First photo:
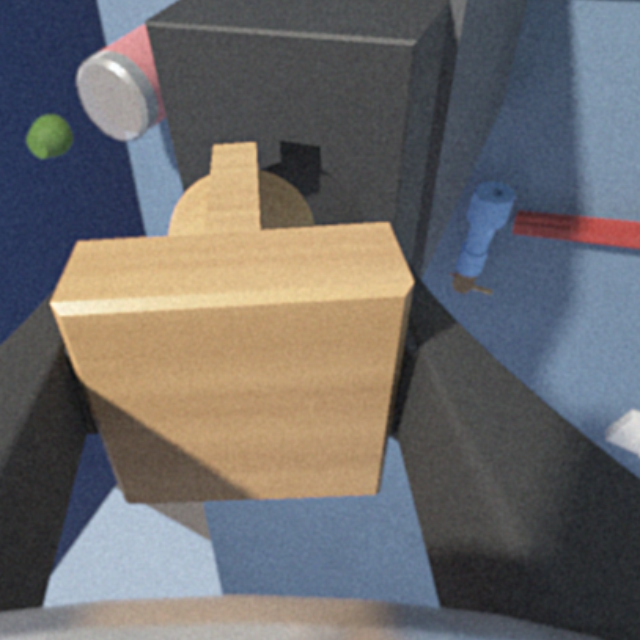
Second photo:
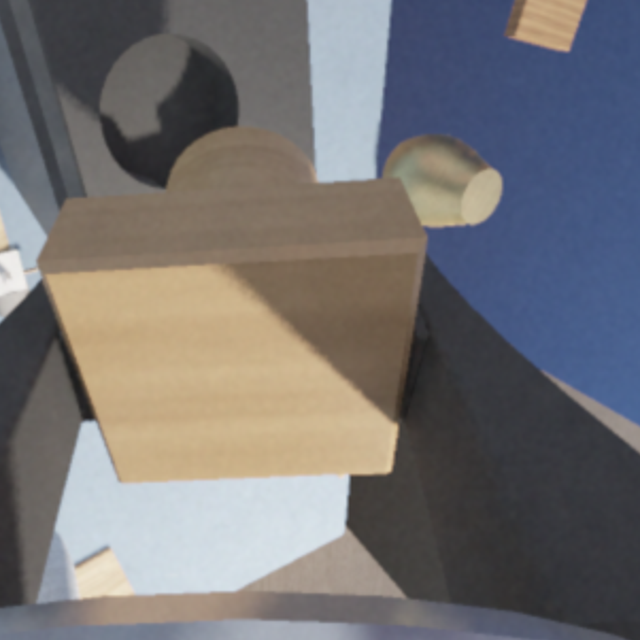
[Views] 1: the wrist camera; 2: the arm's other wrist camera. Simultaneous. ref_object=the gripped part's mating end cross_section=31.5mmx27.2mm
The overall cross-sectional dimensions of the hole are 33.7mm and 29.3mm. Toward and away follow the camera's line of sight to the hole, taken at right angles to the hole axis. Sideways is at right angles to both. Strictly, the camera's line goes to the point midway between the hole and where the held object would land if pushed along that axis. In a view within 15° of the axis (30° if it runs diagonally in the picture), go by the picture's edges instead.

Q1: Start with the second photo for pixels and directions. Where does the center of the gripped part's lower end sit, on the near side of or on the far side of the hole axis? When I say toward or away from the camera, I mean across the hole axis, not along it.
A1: Far side

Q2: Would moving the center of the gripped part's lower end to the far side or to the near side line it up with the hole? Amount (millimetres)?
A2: Near side, 8.9 mm

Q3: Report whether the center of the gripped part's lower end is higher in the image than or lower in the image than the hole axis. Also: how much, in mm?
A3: Lower, 7.7 mm

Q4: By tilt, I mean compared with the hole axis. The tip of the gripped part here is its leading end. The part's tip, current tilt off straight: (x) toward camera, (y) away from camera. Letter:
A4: y

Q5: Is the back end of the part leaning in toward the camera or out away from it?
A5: toward

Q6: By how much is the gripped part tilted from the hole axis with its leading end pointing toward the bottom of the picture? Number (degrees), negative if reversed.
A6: -24

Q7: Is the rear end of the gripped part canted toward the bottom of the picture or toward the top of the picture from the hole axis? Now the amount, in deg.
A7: Down, 24 degrees

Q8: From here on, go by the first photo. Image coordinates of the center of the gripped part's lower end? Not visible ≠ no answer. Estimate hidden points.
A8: (242, 233)

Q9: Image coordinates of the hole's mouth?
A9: (303, 220)

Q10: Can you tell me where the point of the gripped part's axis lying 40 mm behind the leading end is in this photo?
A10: (242, 385)

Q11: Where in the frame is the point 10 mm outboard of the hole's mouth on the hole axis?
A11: (283, 246)

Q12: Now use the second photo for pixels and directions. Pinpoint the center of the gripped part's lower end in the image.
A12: (243, 197)

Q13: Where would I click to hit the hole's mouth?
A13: (173, 115)

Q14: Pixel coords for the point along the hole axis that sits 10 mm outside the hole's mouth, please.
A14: (194, 124)

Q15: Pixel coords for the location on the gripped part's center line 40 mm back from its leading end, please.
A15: (243, 354)

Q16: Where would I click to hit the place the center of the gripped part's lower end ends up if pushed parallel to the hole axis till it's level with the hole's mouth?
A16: (193, 169)

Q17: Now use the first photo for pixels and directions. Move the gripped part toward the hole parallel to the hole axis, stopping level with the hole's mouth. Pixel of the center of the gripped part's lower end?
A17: (291, 173)
